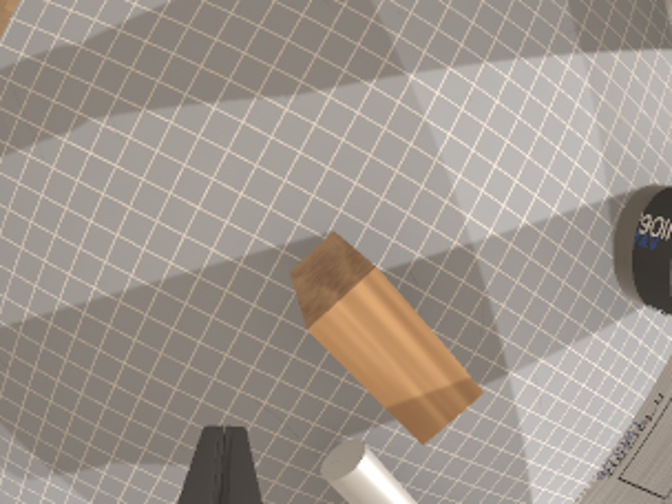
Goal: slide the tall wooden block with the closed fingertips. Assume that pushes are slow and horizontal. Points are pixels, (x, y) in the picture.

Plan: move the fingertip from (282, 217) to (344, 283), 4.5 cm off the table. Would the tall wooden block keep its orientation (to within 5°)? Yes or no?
Yes
